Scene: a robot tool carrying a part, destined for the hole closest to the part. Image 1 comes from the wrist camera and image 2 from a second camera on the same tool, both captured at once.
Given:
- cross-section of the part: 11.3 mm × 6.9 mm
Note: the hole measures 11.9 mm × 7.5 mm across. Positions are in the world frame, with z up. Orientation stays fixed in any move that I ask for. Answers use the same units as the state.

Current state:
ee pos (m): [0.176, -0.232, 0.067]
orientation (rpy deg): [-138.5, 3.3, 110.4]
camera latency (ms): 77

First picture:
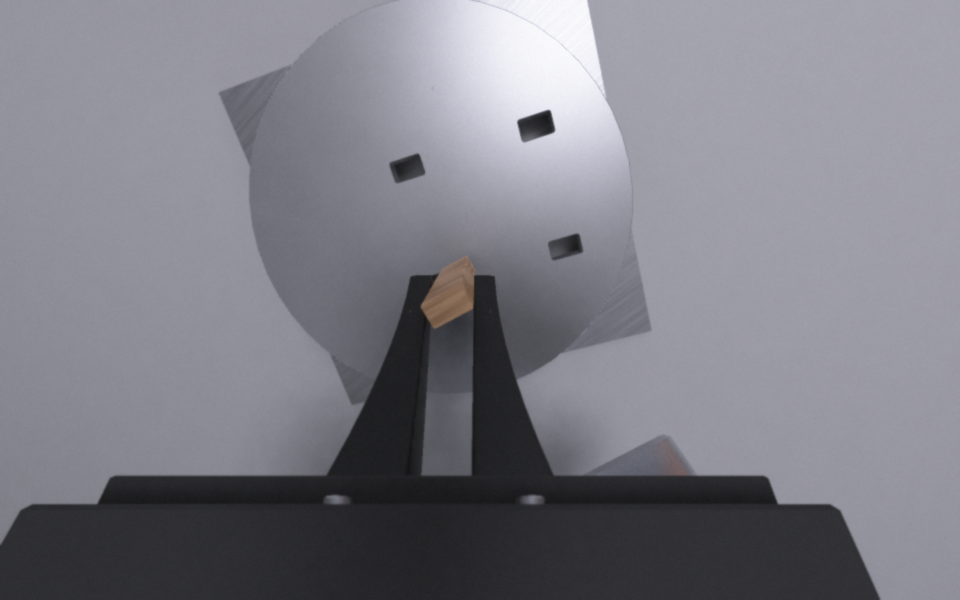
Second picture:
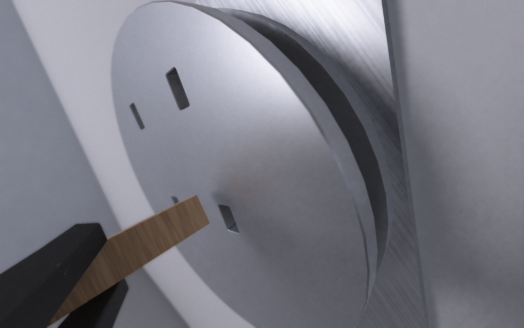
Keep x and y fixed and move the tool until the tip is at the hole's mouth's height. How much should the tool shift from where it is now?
[0.000, 0.000, -0.007]
